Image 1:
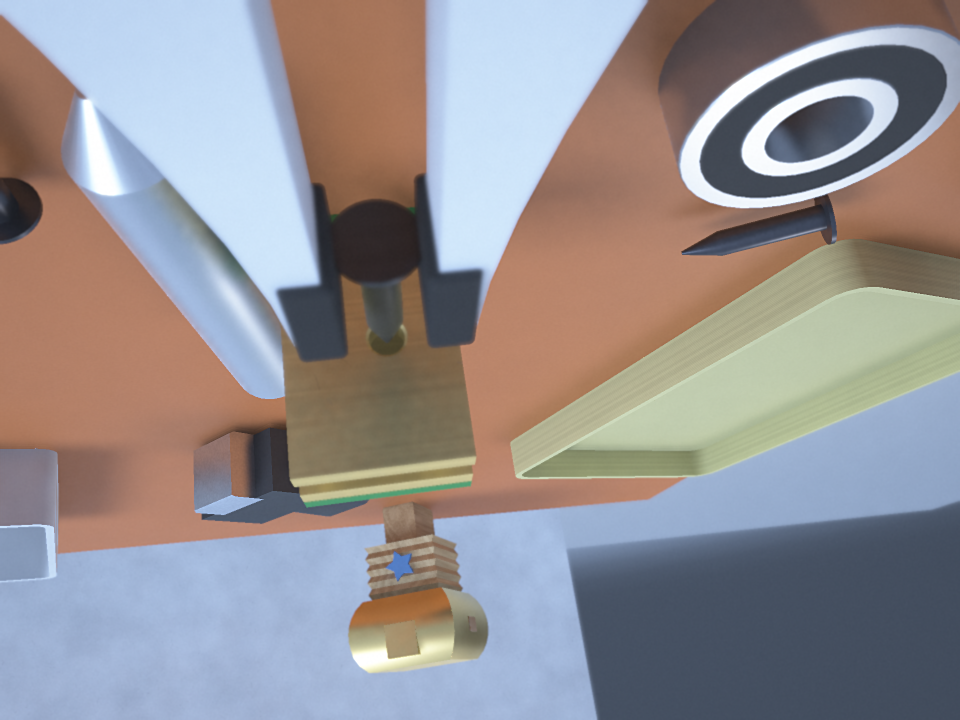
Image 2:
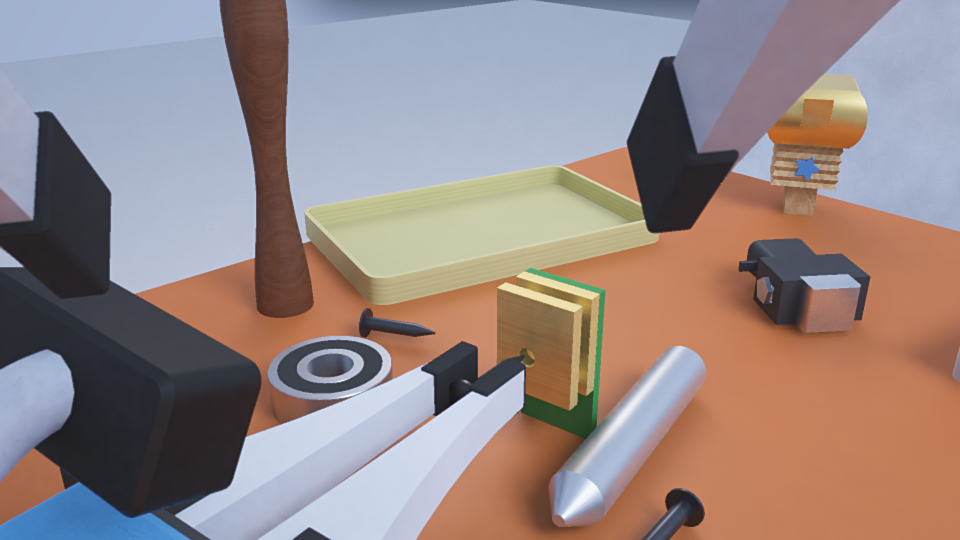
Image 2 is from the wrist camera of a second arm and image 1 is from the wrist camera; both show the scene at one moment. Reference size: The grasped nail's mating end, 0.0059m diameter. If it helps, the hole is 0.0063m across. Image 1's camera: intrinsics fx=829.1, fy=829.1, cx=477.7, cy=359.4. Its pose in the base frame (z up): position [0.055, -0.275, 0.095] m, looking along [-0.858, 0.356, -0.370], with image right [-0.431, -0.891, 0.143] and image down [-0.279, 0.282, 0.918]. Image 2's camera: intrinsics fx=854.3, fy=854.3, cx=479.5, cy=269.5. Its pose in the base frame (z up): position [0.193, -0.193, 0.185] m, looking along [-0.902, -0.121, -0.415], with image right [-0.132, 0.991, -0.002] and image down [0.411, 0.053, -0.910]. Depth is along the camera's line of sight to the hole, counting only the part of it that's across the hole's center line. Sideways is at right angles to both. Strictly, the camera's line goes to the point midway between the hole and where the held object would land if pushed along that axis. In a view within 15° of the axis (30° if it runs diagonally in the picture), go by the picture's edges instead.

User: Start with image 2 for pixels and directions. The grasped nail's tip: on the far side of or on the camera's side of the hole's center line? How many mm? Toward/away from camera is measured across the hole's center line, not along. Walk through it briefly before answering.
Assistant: Image 2: tip at [523, 356], hole at [526, 357]
Image 1: tip at [387, 340], hole at [386, 337]
Let g be the gap along the axis, d the offset away from image 2's camera, and s the offset downward in image 2
s ≈ -0.9 mm
In image 2 it looks 0.5 mm out along the axis: 0.69 g + 0.72 d = 0.5
In image 1 it looks 0.0 mm across the axis (right is positive): 0.68 d - 0.73 s = 0.0
Solving: g = 1.7 mm, d = -1.0 mm
=> Camera's side, 1.0 mm
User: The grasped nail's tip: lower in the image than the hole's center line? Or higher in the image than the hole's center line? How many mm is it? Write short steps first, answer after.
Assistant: Tip at [523, 356], hole at [526, 357]
Gap along the axis ≈ 1.7 mm
Pushed straight in, it lands at [526, 354]
Its miss has a component of 2.8 px up in the image
Scale that way ≈ 2.95 px/mm
Offset = 2.8 / 2.95 = 0.9 mm
=> Higher, 0.9 mm
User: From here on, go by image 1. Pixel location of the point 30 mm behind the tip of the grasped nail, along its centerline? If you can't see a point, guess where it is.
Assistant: [377, 252]
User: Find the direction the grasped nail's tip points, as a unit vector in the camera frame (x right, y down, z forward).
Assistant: [-0.06, 0.38, 0.92]
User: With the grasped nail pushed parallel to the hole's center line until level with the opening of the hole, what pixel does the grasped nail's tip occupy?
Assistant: [387, 344]
